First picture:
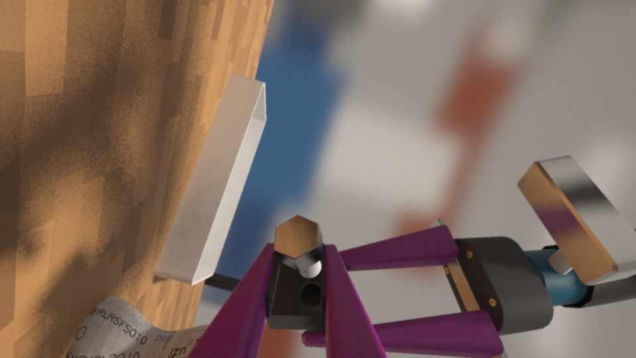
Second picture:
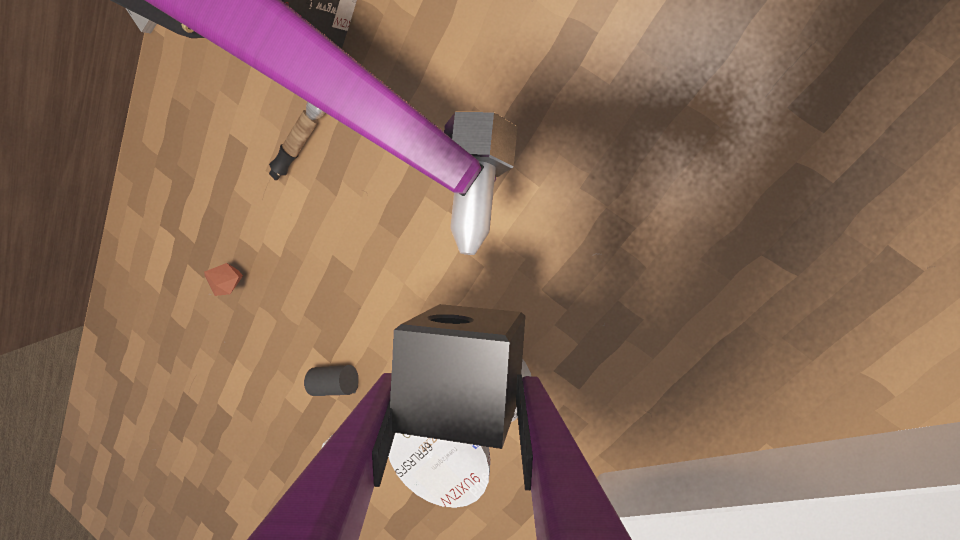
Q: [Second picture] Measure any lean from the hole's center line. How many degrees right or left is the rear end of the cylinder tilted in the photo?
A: 3° right.

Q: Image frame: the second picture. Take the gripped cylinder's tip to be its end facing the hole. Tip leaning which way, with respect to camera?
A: Toward the camera.

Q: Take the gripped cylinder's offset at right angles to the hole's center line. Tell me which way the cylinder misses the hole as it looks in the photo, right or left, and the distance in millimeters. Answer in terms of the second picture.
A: Right, 3.7 millimeters

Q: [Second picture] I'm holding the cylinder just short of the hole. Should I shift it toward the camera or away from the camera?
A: I should shift it away from the camera.
